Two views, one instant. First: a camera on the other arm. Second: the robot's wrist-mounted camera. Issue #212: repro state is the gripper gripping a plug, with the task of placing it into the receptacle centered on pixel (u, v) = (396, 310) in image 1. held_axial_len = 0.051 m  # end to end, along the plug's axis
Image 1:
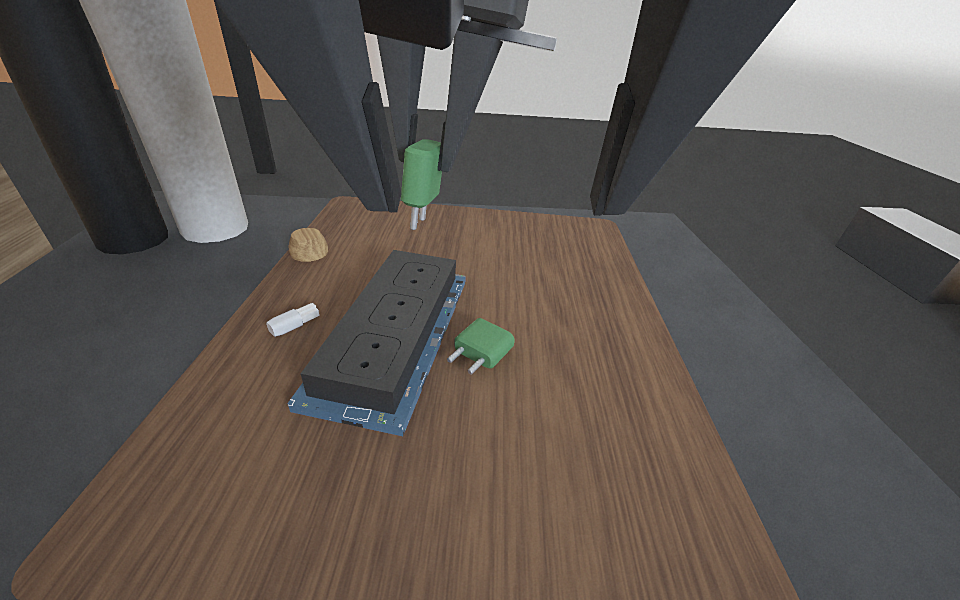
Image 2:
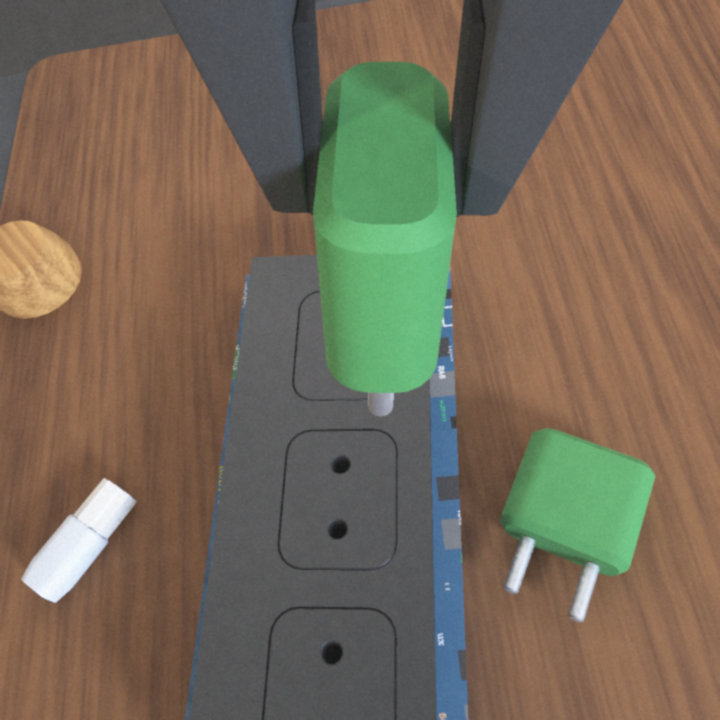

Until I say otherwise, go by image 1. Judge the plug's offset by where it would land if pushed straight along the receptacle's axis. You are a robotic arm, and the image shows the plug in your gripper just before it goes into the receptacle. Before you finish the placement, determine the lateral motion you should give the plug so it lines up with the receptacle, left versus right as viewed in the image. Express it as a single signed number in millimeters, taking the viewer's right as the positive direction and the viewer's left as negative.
-17 mm
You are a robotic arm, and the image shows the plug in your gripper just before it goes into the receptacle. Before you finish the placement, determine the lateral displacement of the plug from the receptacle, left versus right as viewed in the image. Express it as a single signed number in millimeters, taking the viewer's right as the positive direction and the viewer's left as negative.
+17 mm
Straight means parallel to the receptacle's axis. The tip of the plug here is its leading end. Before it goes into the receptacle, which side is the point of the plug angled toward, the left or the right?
It's angled toward the left.
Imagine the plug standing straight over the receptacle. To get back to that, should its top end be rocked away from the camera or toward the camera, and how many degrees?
Toward the camera, 5 degrees.
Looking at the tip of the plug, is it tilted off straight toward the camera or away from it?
Toward
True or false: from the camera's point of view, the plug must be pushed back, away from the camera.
True
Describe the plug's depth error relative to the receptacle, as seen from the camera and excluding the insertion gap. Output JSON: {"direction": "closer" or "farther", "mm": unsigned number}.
{"direction": "closer", "mm": 6}
